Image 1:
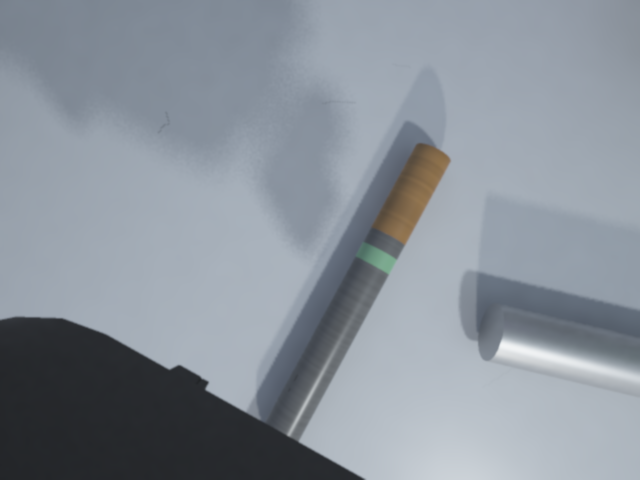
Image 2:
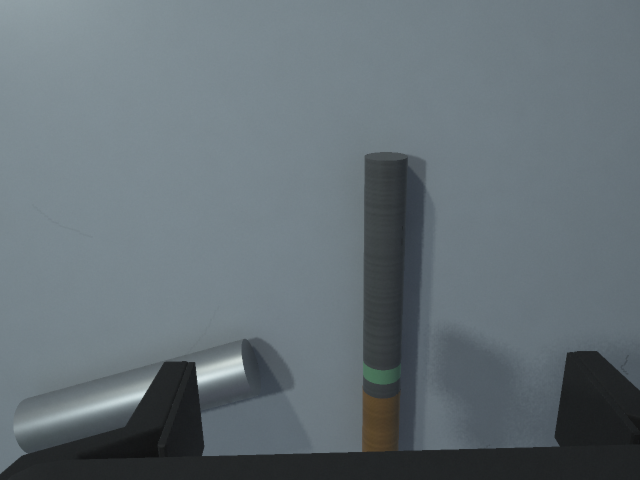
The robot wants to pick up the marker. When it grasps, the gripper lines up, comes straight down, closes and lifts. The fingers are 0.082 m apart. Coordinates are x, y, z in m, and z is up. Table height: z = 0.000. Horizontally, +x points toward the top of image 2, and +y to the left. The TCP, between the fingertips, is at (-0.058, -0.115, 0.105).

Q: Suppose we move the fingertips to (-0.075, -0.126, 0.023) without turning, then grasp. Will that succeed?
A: No

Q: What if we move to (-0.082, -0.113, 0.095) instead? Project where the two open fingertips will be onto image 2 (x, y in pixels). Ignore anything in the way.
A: (206, 459) and (521, 451)

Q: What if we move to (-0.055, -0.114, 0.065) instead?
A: (220, 312) and (500, 305)
